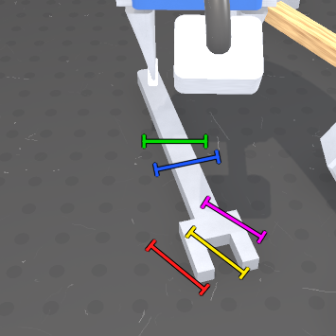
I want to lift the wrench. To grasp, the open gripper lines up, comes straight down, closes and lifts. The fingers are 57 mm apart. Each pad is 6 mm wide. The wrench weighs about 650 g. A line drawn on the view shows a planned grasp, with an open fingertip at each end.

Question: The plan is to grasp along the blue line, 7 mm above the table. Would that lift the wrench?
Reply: Yes
